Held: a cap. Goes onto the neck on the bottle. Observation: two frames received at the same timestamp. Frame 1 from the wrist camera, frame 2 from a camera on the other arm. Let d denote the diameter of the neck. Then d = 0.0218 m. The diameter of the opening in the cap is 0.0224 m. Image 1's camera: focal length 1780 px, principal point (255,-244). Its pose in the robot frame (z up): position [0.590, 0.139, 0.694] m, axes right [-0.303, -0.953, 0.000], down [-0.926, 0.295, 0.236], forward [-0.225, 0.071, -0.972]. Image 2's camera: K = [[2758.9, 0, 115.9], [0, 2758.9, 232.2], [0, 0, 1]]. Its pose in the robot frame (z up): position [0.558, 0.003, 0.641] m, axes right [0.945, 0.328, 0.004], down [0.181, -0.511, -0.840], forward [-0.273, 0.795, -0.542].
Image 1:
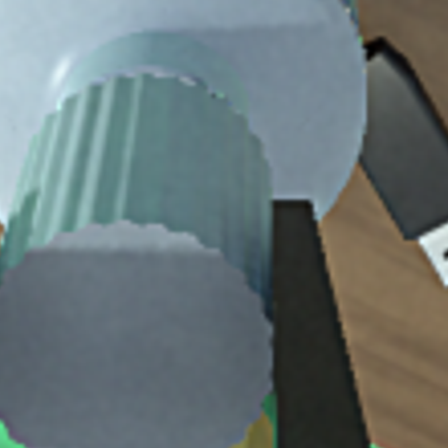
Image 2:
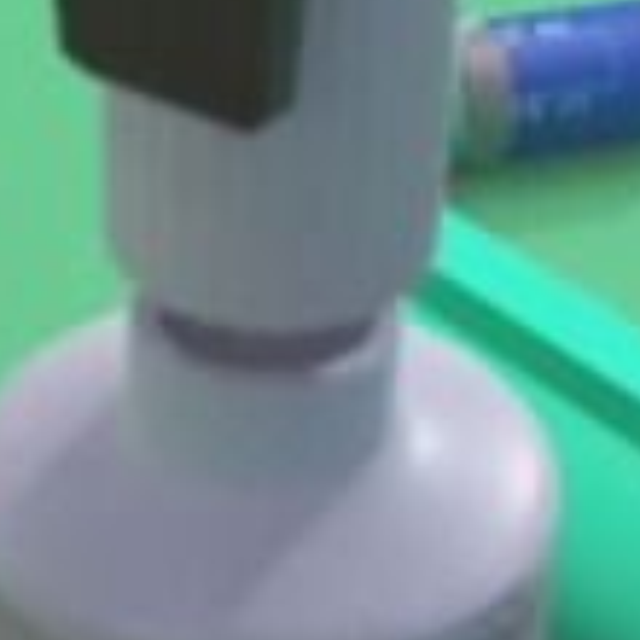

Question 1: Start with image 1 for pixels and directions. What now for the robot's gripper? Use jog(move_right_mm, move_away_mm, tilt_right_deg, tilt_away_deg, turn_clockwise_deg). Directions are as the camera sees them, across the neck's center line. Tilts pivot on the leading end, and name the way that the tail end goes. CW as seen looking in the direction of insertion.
jog(0.0, 0.2, 0, 0, 0)
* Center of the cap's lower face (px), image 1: (146,189)
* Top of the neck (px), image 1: (149,162)
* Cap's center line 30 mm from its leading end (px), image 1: (126,353)
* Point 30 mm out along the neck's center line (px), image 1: (130,313)
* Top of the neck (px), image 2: (265,306)
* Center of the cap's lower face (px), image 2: (271,235)
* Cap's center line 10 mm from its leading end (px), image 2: (275,124)
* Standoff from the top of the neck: 6.7 mm
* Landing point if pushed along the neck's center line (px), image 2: (268,307)
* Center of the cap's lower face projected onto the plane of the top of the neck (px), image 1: (149,159)
